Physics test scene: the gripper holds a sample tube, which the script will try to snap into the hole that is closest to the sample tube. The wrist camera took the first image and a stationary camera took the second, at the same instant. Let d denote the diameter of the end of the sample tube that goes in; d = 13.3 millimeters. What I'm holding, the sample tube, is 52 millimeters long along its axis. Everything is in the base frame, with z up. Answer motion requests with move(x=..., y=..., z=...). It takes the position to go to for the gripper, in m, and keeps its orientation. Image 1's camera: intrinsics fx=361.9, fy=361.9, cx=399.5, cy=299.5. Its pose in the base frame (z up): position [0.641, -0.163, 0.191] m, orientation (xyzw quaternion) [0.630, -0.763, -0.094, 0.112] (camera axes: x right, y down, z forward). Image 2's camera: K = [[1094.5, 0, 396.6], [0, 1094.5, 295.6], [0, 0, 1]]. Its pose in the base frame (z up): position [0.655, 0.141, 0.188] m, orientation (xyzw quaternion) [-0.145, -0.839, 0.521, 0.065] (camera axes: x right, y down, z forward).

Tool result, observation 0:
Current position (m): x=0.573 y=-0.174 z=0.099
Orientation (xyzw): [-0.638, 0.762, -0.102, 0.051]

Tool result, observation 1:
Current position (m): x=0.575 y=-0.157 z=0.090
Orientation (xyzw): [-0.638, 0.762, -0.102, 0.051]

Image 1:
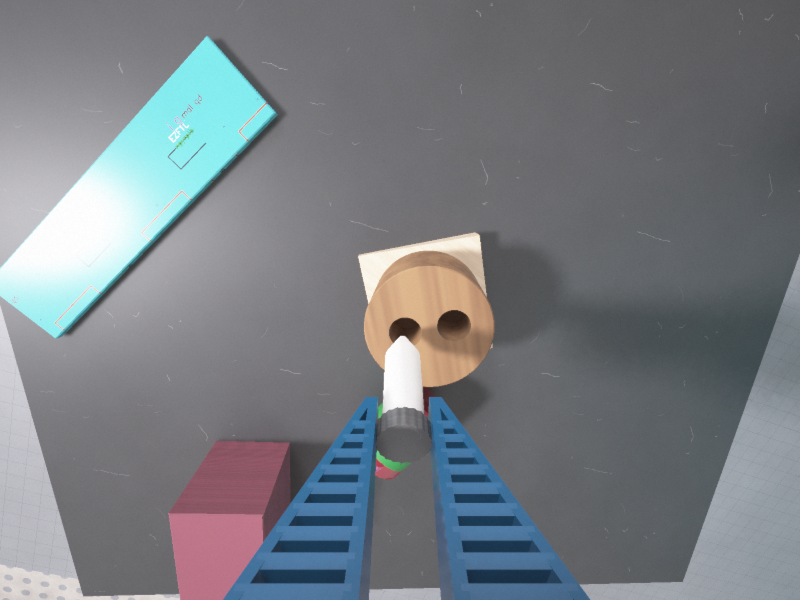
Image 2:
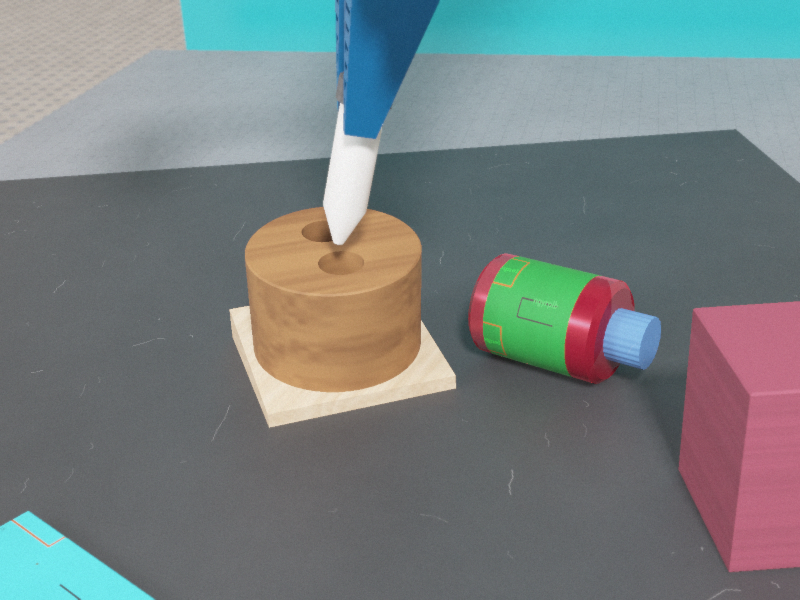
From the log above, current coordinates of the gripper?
x=0.575 y=-0.157 z=0.090
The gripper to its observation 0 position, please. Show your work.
Now at x=0.575 y=-0.157 z=0.090
Move by x=-0.002 y=-0.017 z=0.009
x: 0.575 - 0.002 = 0.573
y: -0.157 - 0.017 = -0.174
z: 0.090 + 0.009 = 0.099
Answer: move(x=0.573, y=-0.174, z=0.099)
